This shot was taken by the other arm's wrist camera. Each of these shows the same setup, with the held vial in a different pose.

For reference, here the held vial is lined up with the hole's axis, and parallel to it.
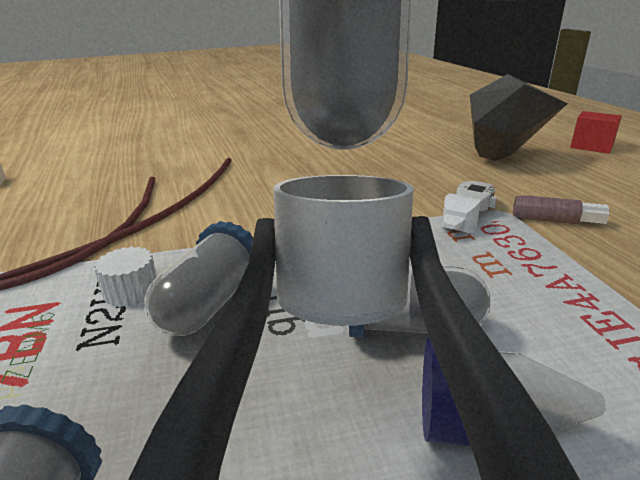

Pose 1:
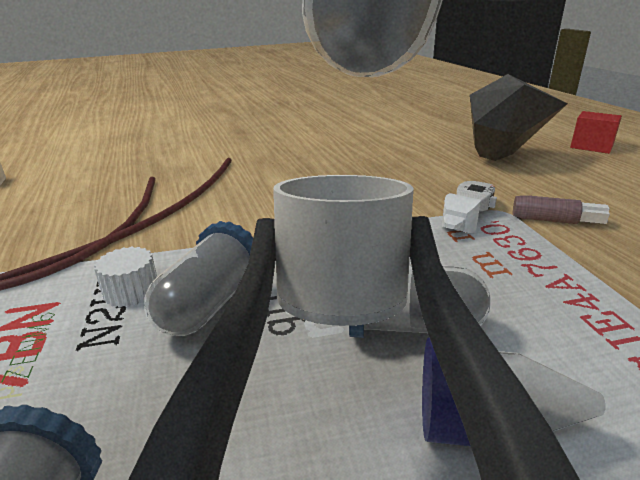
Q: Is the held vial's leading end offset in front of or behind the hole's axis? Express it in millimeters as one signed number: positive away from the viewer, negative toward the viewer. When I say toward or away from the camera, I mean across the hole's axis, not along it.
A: 1

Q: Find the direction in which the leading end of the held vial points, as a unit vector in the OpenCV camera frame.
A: [-0.21, 0.80, 0.57]
